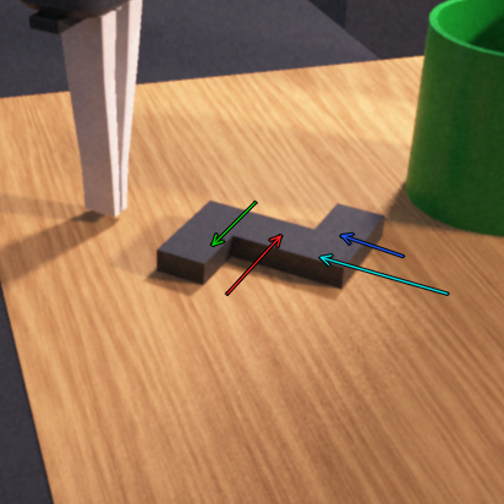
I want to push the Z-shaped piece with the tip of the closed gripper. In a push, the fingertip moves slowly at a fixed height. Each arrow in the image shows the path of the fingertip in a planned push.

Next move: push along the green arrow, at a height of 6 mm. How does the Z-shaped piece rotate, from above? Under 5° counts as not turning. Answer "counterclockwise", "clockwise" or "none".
counterclockwise
